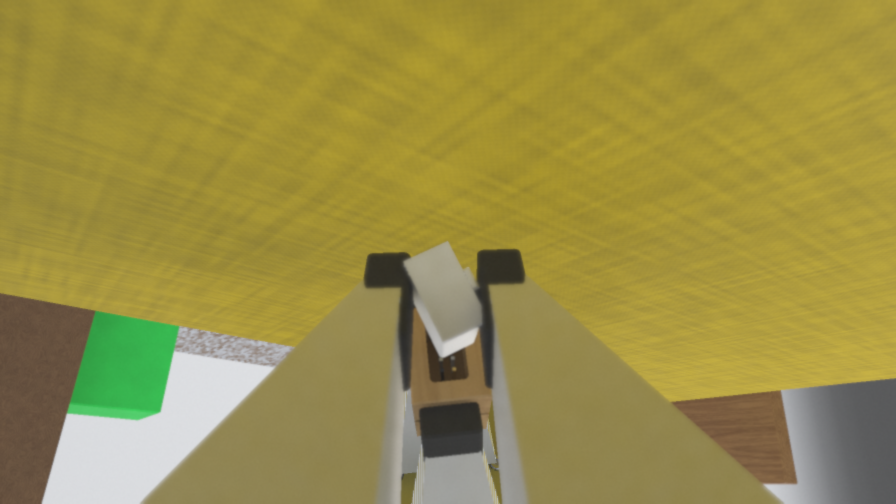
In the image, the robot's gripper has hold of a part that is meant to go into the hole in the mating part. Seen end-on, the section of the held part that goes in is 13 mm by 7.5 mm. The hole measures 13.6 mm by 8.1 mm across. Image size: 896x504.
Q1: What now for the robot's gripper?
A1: Tilt the part's tail end 14.7° to the far side, pivoting on its leading end. Twist it 19.9° clockwise, as seen from its tail end. Shift the part 1.7 mm to the near side. Then guide it straight in.
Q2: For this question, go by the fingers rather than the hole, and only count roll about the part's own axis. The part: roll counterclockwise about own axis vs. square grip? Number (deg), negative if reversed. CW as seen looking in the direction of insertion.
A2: 24.4
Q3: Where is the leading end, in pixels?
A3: [443, 320]
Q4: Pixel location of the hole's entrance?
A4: [446, 350]
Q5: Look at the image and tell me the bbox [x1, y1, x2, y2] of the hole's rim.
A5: [424, 319, 469, 382]
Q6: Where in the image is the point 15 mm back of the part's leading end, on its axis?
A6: [444, 302]
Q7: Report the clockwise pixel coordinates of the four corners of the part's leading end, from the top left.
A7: [412, 299], [446, 284], [475, 341], [440, 358]
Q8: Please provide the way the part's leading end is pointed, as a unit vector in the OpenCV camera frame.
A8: [-0.01, 0.31, 0.95]
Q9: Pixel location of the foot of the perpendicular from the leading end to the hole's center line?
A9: [445, 328]
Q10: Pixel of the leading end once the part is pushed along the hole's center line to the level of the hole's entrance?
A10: [444, 342]
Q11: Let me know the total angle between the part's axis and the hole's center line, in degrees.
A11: 14.7
